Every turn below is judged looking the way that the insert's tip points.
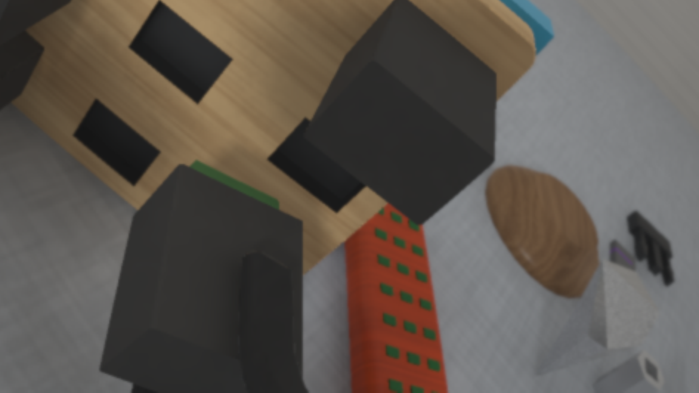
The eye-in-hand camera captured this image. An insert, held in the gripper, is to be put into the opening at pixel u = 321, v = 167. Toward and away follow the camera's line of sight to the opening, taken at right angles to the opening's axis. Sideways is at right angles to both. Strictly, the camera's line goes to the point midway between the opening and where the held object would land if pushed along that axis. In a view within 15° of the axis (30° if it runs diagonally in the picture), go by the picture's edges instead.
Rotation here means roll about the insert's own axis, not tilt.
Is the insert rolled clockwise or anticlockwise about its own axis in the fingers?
anticlockwise

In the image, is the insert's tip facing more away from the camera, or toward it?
away
